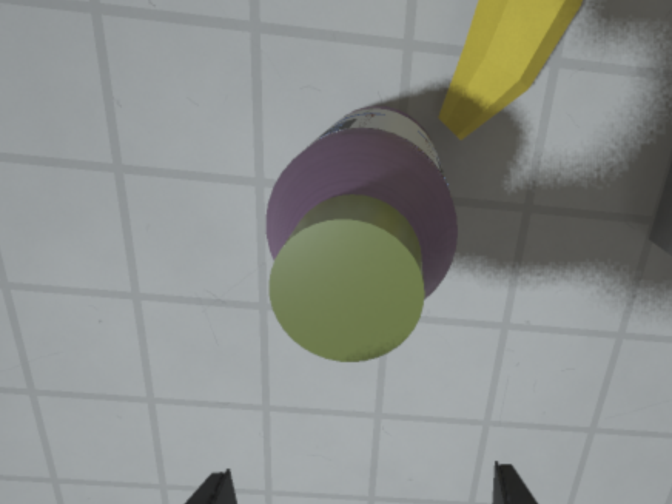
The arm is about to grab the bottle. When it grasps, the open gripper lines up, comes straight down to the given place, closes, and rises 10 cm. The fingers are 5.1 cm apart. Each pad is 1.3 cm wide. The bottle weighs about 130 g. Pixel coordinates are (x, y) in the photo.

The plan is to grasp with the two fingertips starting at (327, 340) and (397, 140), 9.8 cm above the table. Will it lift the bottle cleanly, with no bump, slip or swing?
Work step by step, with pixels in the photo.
Way in: clear.
The fingers overlap it by 2.9 cm from their tips.
Width at the pads: 3.5 cm
Once gripped, the pads press on it about 30° from head-on.
Weight: about 130 g
Center of mass: (370, 202), 0.0 cm horizontally from the middle of where it's gripped
The pads can hold that.
Answer: Yes
